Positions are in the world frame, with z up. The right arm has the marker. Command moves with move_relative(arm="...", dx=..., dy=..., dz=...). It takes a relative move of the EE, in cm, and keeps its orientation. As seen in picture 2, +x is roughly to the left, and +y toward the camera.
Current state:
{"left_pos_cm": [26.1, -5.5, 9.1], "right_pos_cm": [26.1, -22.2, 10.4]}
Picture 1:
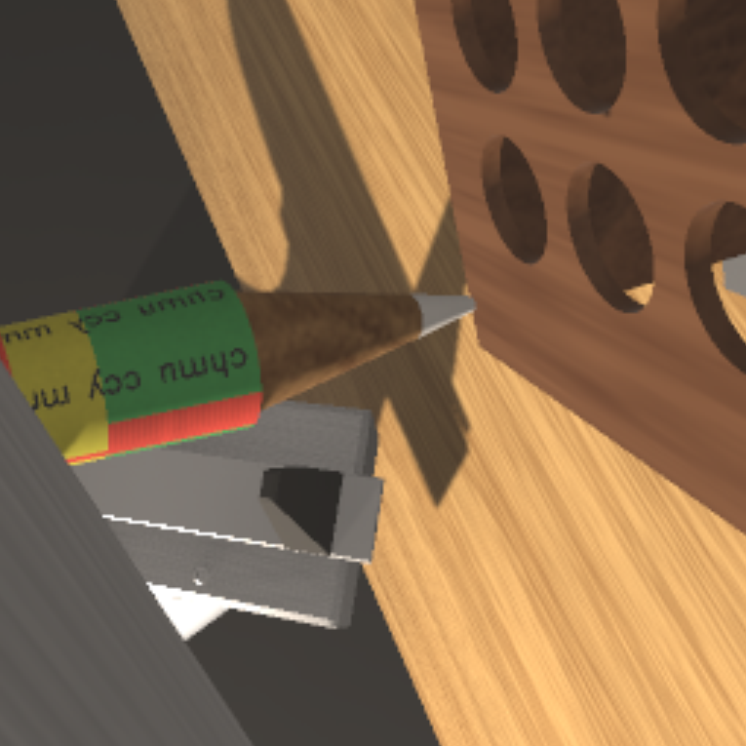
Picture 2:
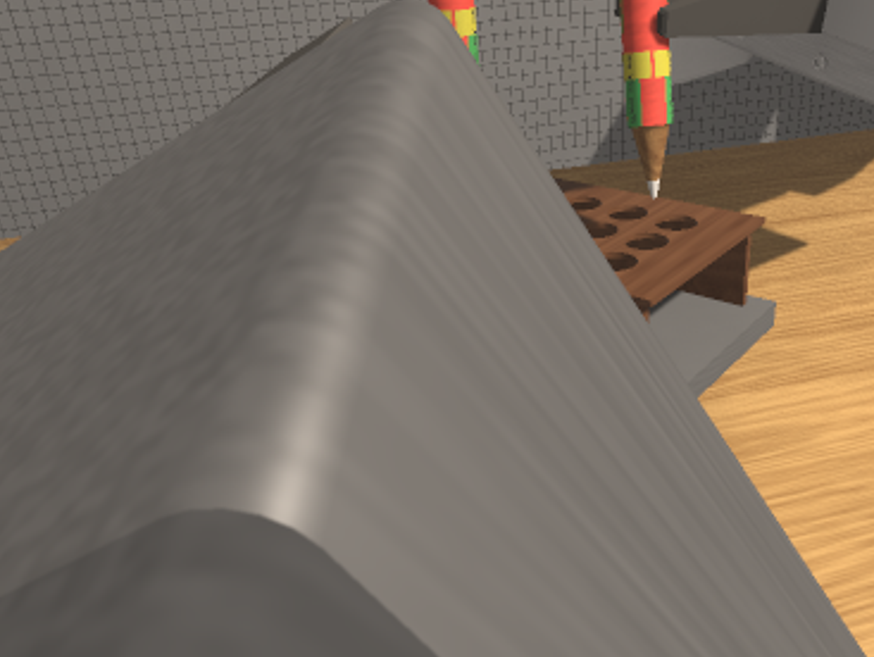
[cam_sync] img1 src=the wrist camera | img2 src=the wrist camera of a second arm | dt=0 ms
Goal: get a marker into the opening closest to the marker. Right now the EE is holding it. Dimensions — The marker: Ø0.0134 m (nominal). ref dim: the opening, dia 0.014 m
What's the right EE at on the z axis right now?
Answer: 10.4 cm

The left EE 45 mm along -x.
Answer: move_relative(arm="left", dx=-4.5, dy=0.0, dz=0.0)
